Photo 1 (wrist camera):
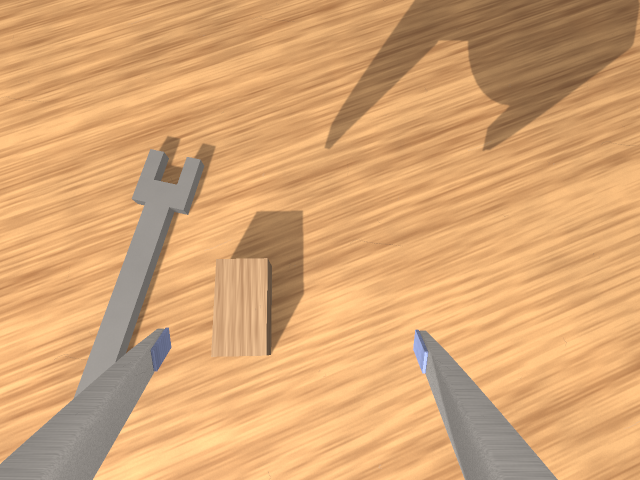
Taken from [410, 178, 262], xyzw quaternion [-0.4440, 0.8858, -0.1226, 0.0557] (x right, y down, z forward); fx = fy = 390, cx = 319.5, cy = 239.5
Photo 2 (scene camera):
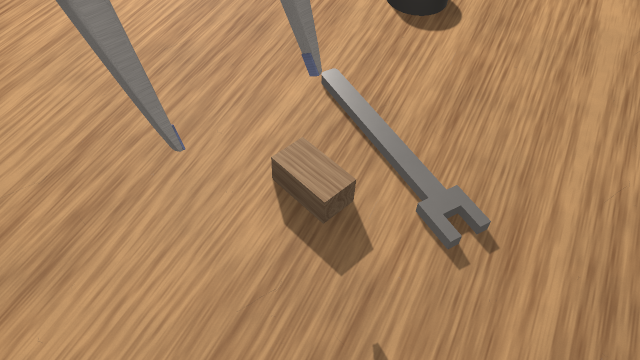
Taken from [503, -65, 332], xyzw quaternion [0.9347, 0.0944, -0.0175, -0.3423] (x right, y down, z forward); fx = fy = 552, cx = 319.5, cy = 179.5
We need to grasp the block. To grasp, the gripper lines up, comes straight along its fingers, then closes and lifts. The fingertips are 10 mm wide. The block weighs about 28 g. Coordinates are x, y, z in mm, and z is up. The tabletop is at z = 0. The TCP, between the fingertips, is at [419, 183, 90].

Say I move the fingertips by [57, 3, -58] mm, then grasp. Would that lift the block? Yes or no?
No
